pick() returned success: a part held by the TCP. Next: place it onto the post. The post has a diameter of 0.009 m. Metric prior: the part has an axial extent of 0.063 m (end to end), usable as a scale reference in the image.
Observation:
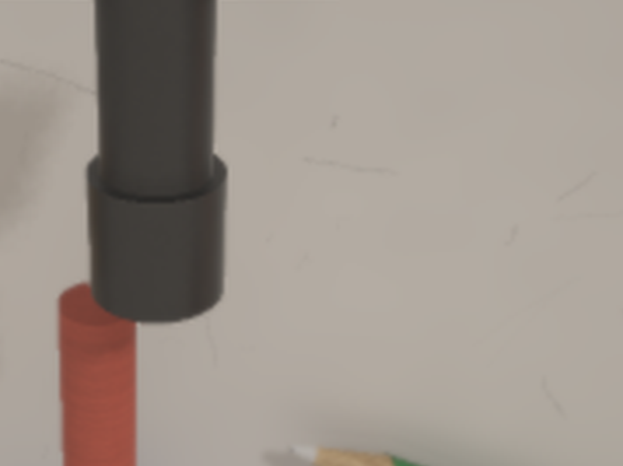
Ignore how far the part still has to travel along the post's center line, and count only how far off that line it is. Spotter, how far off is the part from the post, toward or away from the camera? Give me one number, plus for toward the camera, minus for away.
+8.0 mm

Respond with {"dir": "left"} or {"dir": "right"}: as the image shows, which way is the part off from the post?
{"dir": "right"}

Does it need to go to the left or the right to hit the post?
left
